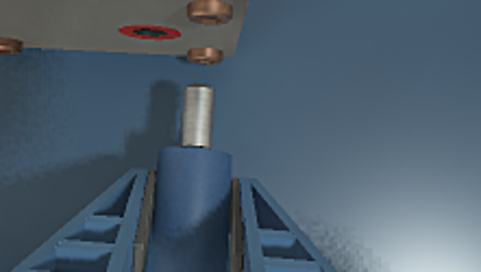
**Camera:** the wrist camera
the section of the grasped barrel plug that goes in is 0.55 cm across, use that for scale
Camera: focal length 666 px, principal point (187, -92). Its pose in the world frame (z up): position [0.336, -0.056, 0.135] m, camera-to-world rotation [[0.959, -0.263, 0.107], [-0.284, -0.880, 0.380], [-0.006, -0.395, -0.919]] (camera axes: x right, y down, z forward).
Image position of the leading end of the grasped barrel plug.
(199, 86)

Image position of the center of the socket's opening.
(149, 32)

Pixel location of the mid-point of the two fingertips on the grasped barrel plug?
(192, 188)

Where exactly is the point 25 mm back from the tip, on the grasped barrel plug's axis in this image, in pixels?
(188, 250)

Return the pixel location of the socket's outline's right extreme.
(167, 33)

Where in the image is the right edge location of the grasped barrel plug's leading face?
(211, 87)

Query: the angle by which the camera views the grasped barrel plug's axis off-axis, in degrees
74.9 deg

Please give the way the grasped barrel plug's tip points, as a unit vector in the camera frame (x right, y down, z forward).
[0.08, -0.86, 0.50]

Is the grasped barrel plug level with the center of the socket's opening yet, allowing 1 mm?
no

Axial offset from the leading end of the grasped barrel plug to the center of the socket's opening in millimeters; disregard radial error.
9 mm

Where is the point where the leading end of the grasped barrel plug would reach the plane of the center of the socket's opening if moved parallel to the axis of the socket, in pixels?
(201, 36)

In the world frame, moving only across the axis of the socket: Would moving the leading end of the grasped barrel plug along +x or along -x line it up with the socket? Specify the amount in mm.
-x, 9 mm

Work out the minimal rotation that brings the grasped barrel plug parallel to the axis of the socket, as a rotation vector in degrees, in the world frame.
[6, -2, 1]

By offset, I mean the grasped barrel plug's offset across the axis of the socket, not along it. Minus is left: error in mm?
9 mm

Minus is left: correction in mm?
-9 mm

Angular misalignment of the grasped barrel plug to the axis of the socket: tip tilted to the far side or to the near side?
far side

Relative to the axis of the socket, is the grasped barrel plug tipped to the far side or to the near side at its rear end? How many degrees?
near side, 6.7 deg

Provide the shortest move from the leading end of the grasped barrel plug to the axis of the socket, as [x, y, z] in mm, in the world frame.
[-8.5, 3.0, 1.2]
